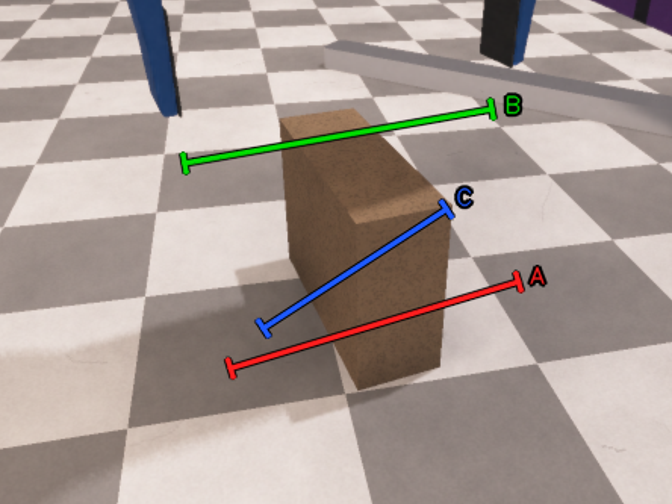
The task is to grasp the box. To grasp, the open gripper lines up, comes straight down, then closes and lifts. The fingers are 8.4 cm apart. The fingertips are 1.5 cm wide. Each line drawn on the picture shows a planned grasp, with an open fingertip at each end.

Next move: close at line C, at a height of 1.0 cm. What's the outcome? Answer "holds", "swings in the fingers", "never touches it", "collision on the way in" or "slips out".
holds
